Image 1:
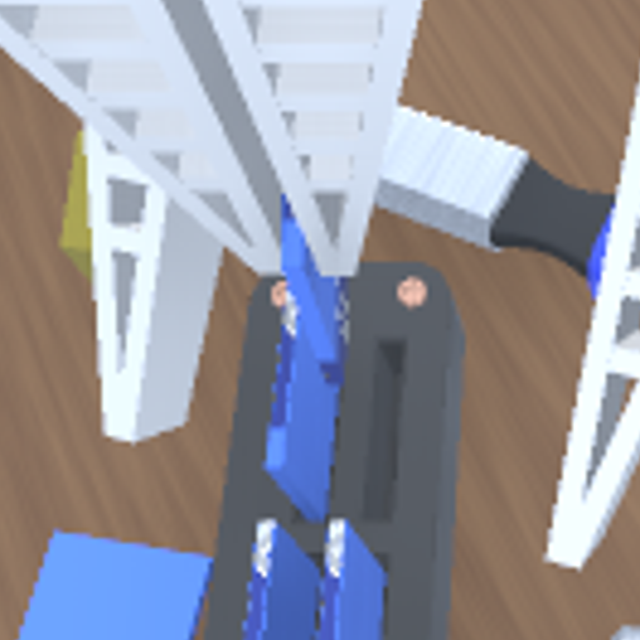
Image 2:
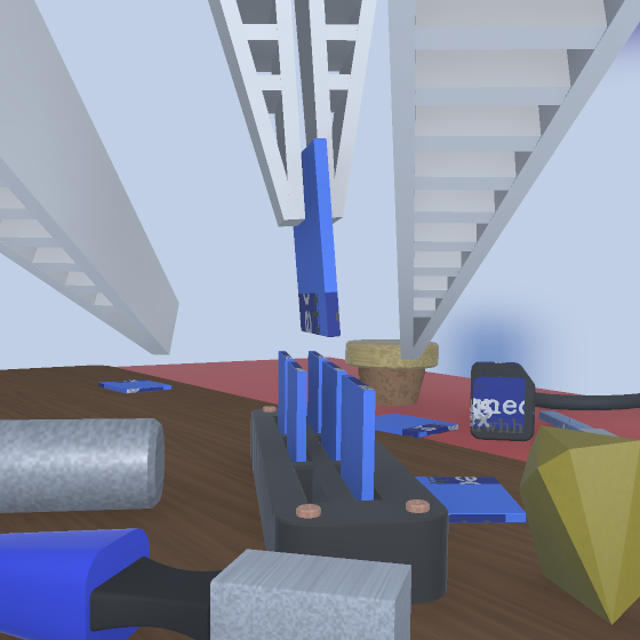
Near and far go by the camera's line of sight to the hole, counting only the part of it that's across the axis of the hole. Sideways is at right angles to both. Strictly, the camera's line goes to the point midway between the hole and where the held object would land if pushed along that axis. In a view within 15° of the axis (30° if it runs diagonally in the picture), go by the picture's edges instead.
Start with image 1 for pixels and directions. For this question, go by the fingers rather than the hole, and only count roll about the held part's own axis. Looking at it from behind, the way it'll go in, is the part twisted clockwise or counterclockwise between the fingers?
counterclockwise

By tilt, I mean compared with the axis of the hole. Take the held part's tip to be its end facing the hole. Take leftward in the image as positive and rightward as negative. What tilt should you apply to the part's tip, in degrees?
-4°

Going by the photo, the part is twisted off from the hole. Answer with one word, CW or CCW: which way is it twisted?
CCW

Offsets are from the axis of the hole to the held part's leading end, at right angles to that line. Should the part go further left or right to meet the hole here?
left

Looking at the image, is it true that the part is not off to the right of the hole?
No

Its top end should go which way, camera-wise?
Away from the camera.

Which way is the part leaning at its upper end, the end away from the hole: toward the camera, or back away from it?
Toward the camera

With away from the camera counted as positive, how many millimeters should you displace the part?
-5.9 mm
